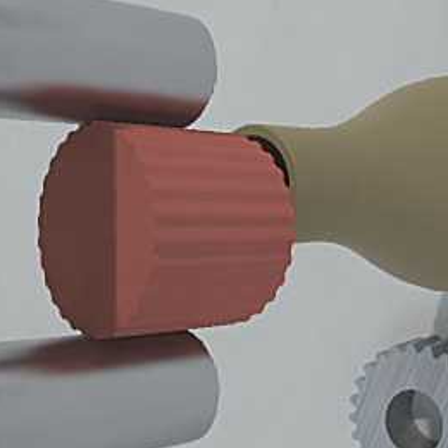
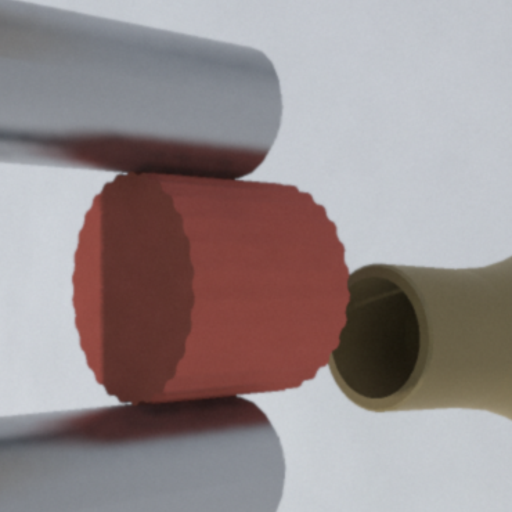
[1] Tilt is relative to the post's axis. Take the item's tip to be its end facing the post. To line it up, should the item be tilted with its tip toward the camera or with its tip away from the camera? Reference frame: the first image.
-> Tilt it 3° with its tip away from the camera.
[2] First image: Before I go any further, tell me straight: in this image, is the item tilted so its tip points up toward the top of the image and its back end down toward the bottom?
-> No
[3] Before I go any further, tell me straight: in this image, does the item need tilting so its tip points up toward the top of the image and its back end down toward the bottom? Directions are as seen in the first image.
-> Yes
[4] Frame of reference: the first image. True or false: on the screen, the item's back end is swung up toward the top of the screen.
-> True
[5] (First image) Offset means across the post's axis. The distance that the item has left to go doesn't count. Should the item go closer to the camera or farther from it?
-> Farther
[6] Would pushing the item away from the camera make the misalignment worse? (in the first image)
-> No
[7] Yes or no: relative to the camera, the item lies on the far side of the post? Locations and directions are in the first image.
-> No
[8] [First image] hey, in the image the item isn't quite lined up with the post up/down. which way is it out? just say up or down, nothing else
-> down
